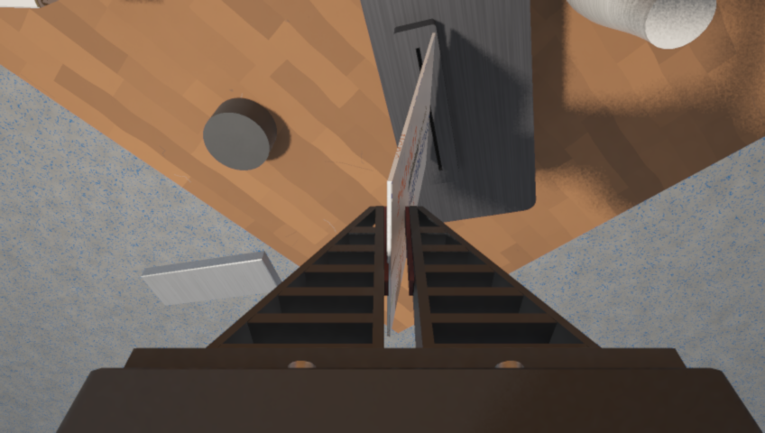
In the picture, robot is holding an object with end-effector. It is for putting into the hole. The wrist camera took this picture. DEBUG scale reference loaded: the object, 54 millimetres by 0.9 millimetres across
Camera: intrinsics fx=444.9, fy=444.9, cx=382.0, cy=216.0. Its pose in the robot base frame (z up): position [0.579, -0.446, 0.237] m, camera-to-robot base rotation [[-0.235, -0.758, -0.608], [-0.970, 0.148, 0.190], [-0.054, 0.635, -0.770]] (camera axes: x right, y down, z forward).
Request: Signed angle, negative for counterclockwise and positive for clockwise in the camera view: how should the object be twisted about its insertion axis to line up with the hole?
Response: -14°

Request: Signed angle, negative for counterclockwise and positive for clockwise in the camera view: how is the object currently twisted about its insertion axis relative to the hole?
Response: 14°

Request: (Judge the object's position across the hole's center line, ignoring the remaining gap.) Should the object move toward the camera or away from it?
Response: away

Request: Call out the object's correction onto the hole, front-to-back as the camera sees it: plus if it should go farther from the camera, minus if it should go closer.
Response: +8 mm

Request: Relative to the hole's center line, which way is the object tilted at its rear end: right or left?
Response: left

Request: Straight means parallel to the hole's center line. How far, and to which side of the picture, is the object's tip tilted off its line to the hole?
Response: 8° to the right

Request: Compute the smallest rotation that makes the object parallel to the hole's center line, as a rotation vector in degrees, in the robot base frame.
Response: [8, 0, 0]

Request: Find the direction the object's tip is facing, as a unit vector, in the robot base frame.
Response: [0.00, -0.14, -0.99]

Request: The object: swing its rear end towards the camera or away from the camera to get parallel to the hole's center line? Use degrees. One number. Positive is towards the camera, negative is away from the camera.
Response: +1

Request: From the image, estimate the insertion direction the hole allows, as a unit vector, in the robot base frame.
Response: [0.00, 0.00, -1.00]

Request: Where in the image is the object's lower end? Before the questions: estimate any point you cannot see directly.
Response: (428, 105)

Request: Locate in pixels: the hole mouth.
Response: (430, 114)

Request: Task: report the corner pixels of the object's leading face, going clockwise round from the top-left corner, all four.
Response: (432, 36), (435, 36), (426, 161), (423, 160)

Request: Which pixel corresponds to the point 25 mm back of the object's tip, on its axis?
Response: (420, 139)

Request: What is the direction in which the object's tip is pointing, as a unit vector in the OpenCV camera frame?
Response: [0.19, -0.65, 0.74]

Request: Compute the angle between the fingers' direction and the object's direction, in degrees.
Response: 11

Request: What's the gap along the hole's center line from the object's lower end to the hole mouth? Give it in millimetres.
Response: 7 mm

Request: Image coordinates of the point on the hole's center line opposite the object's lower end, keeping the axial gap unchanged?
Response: (430, 122)
